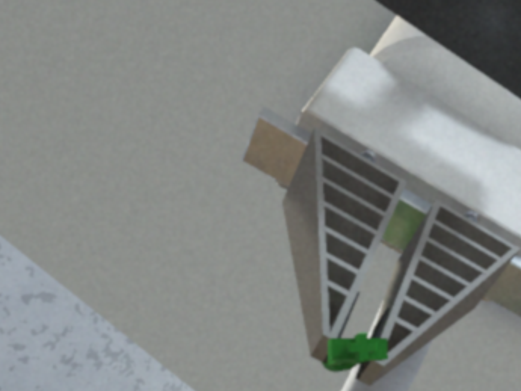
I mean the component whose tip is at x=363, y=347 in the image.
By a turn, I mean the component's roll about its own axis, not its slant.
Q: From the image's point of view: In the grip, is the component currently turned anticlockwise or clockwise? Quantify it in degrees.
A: Anticlockwise, 28 degrees
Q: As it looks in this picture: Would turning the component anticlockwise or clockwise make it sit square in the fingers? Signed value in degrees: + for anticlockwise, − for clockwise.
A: -28
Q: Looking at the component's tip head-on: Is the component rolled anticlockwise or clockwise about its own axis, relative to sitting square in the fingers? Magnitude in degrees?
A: Anticlockwise, 28 degrees
